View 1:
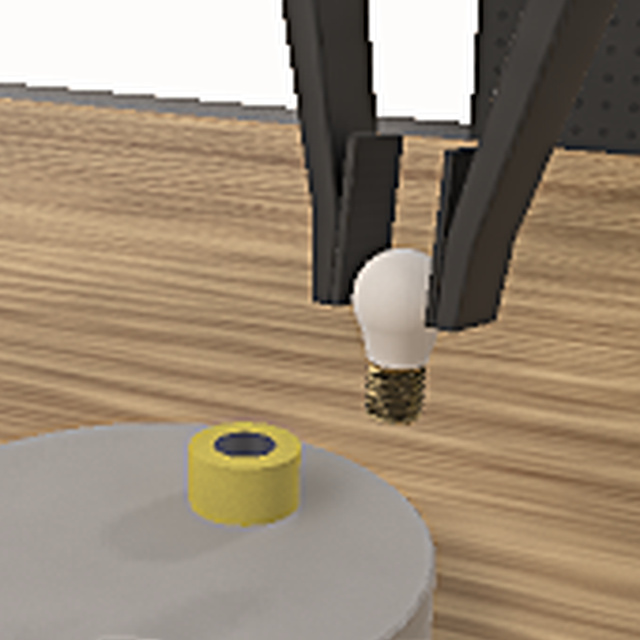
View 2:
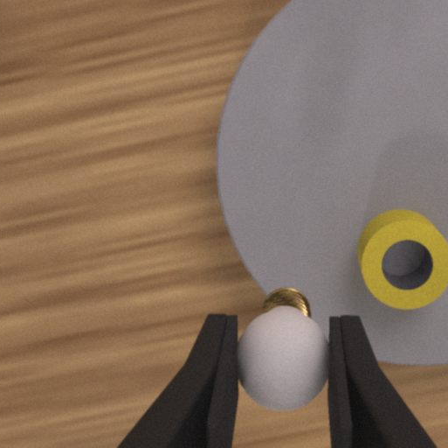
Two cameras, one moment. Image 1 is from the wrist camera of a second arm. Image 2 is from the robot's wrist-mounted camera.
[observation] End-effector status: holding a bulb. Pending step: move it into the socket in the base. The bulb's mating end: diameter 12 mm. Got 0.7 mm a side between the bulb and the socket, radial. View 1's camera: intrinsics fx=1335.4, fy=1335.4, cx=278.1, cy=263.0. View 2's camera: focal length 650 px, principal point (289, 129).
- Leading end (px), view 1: (393, 415)
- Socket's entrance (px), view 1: (245, 444)
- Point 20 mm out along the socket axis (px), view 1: (246, 356)
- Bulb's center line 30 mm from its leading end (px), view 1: (404, 272)
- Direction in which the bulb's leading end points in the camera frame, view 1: [-0.05, 0.96, 0.26]
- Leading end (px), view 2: (286, 309)
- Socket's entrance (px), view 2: (407, 265)
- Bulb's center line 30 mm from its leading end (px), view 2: (282, 371)
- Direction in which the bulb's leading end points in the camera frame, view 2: [0.03, -0.14, 0.99]
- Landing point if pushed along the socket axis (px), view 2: (287, 292)
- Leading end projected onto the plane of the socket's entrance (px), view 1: (390, 469)
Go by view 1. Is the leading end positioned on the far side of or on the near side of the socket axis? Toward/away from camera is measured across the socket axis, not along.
Near side
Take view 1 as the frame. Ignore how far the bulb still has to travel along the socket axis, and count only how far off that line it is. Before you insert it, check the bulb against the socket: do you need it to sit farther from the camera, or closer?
Farther
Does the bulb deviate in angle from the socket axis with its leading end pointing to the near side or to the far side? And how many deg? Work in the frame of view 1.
Near side, 2°
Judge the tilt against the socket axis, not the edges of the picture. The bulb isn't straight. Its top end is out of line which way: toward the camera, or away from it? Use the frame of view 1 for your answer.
away
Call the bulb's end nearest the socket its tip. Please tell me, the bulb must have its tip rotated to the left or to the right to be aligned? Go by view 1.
To the right.
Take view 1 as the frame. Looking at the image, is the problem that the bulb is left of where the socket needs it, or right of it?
It's right of it.
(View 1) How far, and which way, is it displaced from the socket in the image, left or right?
30 mm right
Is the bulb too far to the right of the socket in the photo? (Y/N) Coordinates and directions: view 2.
N
